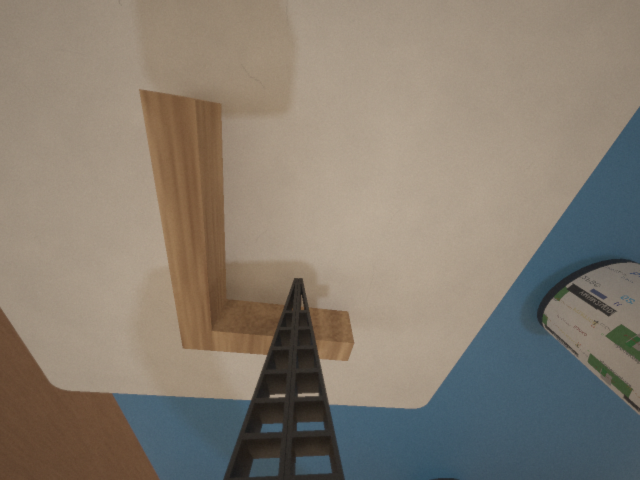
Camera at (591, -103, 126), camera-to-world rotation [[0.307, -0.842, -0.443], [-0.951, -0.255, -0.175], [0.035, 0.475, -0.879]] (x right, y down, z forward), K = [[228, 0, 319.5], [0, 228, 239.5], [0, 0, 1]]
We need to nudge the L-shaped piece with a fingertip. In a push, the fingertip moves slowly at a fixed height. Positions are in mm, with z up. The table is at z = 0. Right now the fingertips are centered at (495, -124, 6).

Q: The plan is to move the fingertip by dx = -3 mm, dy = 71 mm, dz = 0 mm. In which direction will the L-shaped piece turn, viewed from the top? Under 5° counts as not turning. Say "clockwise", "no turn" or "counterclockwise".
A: no turn

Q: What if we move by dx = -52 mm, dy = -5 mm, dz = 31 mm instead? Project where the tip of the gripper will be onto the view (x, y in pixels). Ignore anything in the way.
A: (282, 377)
